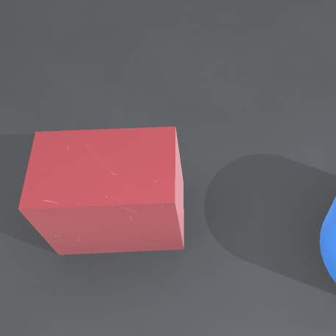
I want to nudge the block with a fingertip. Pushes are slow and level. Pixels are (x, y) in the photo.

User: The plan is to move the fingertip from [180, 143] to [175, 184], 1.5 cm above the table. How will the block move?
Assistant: It slides, and turns clockwise by about 20° (seen from above).

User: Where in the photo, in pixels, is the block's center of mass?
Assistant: [114, 194]

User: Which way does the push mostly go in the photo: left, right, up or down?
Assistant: down
